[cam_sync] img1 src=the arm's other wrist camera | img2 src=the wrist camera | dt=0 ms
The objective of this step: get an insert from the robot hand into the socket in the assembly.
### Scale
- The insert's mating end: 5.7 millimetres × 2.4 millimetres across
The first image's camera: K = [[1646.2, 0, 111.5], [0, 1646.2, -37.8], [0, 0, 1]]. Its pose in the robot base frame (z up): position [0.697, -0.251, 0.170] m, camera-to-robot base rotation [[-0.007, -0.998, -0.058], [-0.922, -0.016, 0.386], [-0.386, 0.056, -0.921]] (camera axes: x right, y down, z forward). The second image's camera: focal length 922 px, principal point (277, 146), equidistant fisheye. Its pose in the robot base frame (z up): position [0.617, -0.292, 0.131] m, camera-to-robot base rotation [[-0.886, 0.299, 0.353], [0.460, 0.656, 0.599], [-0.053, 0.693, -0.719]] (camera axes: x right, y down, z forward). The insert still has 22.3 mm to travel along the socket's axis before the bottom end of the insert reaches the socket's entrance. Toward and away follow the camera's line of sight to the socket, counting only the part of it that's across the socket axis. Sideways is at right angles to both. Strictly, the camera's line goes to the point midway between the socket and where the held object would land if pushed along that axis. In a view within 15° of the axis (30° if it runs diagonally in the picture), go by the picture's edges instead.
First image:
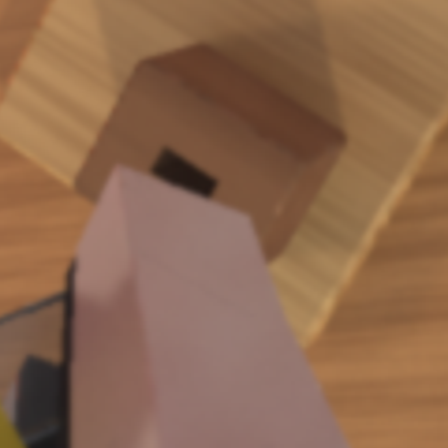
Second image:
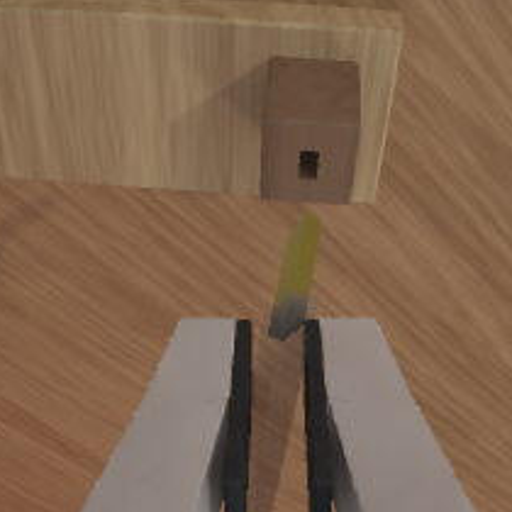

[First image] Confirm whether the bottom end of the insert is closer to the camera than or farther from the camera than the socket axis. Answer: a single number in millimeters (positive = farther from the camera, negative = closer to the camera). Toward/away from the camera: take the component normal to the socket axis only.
-5
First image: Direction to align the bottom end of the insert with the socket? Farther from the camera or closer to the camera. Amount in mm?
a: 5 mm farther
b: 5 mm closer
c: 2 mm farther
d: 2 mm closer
a
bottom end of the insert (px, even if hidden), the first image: (205, 297)
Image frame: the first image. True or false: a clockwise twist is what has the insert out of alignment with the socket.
True
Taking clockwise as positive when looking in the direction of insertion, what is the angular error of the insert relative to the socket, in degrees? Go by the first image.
24°
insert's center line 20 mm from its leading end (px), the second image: (283, 340)
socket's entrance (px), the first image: (184, 176)
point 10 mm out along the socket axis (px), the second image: (306, 210)
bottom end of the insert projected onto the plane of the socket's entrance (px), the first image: (284, 240)
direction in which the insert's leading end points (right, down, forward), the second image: [0.16, -0.71, 0.69]
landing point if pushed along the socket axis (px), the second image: (310, 114)
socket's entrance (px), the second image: (308, 165)
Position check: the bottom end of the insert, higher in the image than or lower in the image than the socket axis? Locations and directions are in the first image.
lower
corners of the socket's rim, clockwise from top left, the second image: (300, 150), (319, 152), (316, 179), (297, 178)
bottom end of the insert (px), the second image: (306, 220)
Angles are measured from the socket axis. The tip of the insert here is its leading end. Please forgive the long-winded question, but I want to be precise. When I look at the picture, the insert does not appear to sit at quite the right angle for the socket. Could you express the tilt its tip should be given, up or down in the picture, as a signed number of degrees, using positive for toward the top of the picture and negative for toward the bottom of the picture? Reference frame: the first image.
+5°
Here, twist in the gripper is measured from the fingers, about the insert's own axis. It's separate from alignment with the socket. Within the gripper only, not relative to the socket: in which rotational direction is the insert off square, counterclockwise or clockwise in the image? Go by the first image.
Clockwise
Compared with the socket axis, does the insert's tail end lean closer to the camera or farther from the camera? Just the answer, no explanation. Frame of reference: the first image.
closer
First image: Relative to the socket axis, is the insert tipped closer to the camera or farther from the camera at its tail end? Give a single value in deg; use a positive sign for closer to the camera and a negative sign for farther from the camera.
5
